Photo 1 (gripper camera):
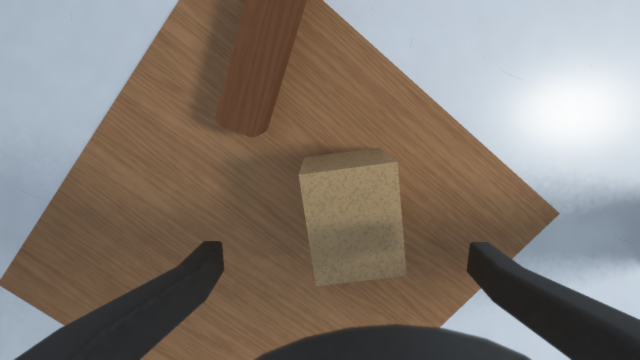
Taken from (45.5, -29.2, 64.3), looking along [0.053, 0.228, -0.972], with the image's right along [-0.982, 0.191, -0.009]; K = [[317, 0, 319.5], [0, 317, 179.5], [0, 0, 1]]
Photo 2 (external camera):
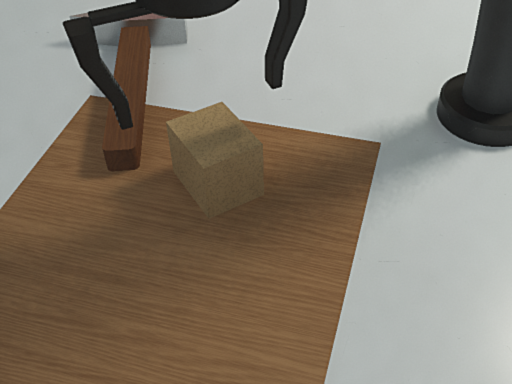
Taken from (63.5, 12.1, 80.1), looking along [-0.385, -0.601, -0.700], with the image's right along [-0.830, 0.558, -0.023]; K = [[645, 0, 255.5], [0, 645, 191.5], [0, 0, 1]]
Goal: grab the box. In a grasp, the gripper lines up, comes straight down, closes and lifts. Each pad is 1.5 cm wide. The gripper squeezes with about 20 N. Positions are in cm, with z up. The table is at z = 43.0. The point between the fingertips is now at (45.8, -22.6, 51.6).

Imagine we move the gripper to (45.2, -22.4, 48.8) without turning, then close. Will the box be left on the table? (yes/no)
yes

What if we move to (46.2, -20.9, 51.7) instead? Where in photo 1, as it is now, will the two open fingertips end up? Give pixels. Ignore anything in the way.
(222, 292) and (461, 293)

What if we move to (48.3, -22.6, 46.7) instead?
(208, 224) and (388, 225)
